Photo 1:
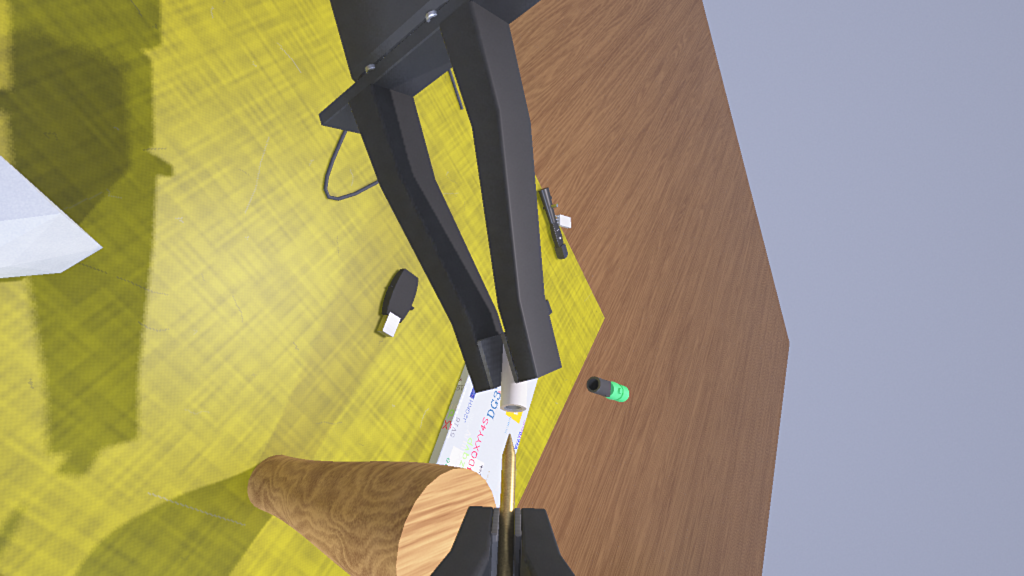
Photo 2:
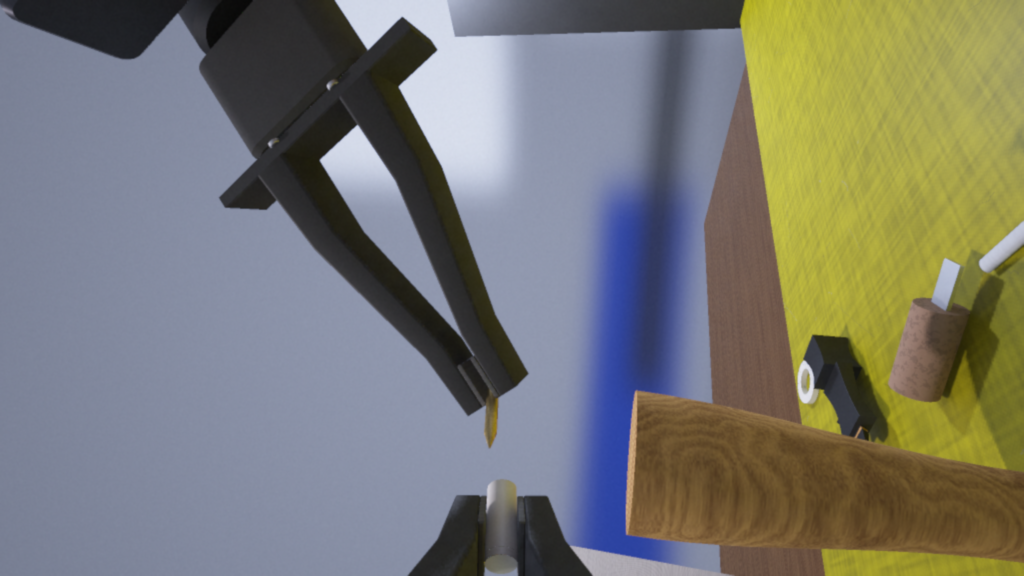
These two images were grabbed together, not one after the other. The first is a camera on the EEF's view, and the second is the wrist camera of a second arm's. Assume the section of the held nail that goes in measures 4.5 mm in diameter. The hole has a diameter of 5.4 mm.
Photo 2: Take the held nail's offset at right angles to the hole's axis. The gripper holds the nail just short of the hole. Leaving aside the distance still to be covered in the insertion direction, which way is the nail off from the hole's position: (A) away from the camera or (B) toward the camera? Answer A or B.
B
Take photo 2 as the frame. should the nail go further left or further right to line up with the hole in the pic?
further right
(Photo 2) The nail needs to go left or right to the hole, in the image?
Right
